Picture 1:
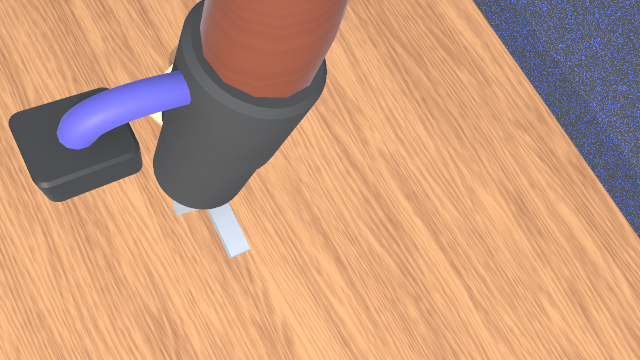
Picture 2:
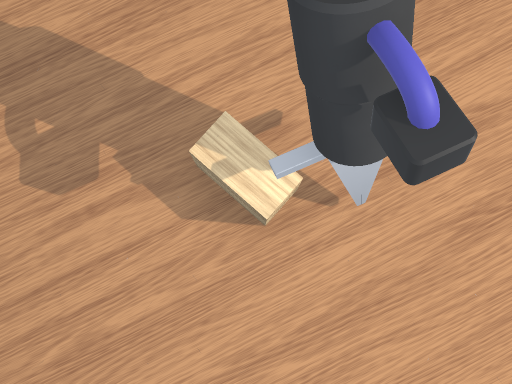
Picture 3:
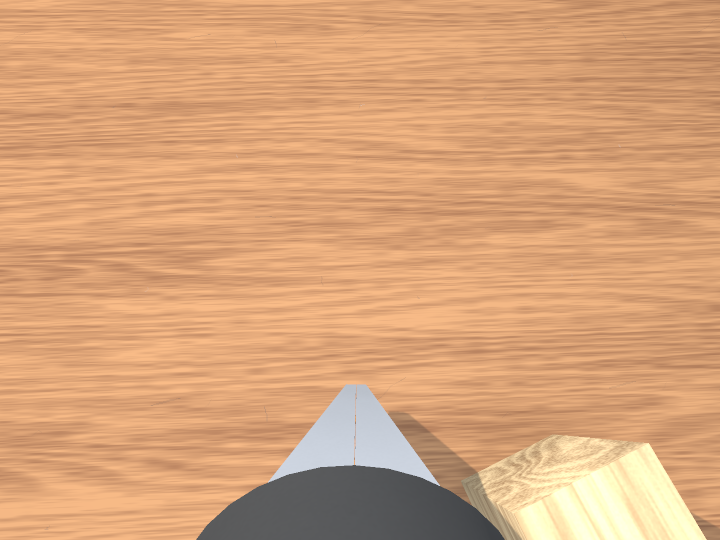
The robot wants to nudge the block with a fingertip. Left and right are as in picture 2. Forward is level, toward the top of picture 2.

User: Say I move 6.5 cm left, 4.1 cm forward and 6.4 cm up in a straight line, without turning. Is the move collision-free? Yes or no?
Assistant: Yes
